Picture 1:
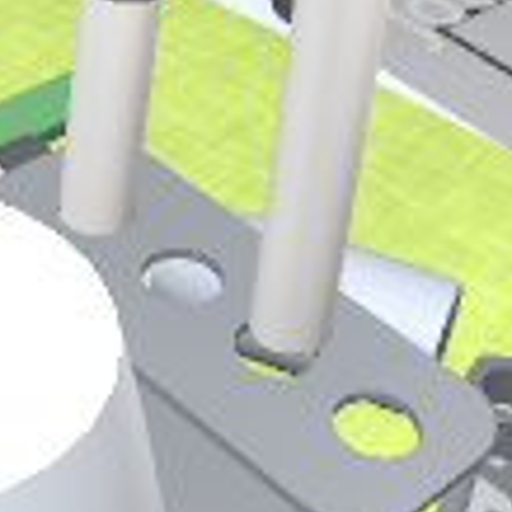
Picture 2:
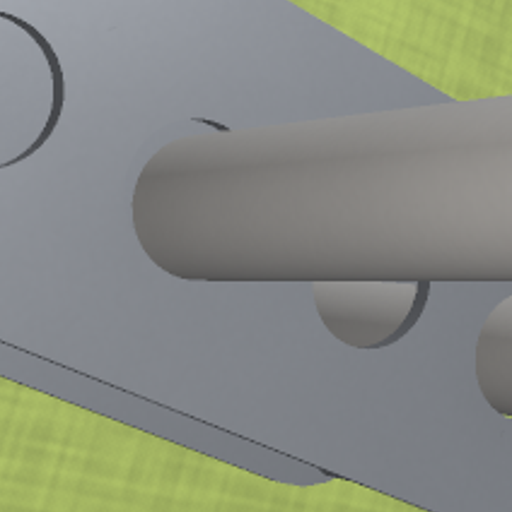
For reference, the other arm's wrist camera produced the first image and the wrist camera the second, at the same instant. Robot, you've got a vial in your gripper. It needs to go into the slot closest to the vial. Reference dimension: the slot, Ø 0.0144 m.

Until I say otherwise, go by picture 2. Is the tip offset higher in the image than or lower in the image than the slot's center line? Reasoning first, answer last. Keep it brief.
Tip at (195, 207), slot at (194, 192)
Gap along the axis ≈ 3.1 mm
Pushed straight in, it lands at (180, 207)
Its miss has a component of 15.3 px down in the image
Scale that way ≈ 10.36 px/mm
Offset = 15.3 / 10.36 = 1.5 mm
=> Lower
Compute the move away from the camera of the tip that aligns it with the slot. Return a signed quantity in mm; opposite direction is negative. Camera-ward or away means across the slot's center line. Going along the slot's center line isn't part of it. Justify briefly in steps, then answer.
Picture 2: tip at (195, 207), slot at (194, 192)
Picture 1: tip at (289, 330), slot at (276, 346)
Let g be the gap along the axis, d the offset away from picture 2's camera, and s the offset downward in picture 2
s ≈ 1.5 mm
In picture 2 it looks 0.1 mm out along the axis: 0.45 g + 0.89 d - 0.01 s = 0.1
In picture 1 it looks 3.1 mm out along the axis: 0.74 g + 0.14 d + 0.66 s = 3.1
Solving: g = 3.1 mm, d = -1.5 mm
=> 1.5
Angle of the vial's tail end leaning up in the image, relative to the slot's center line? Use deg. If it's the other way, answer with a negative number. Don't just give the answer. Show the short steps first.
Tip at (195, 207)
30 mm back along its center line: (374, 196)
If it were straight, that would be at (367, 211)
The difference has a component of 15.6 px up in the image
At about 12.21 px/mm, that's 15.6 / 12.21 = 1.3 mm
Its tail end leans asin(1.3 / 30) = 2° that way, so its tip points down in the image
=> 2
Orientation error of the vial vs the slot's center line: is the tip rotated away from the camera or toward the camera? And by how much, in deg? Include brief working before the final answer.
Tip at (195, 207)
30 mm back along its center line: (374, 196)
If it were straight, that would be at (367, 211)
The difference has a component of 6.0 px away from the camera
At about 10.47 px/mm, that's 6.0 / 10.47 = 0.6 mm
Its tail end leans asin(0.6 / 30) = 1° that way, so its tip points toward the camera
=> Toward, 1°
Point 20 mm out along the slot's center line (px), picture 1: (293, 254)
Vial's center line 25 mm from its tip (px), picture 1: (307, 216)
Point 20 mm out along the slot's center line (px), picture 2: (300, 193)
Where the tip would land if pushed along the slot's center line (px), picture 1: (286, 343)
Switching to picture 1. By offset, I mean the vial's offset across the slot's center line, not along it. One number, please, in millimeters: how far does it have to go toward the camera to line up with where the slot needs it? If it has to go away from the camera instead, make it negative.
+1.2 mm
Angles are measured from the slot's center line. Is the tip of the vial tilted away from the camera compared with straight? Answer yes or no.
yes
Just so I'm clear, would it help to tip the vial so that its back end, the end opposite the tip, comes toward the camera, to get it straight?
No
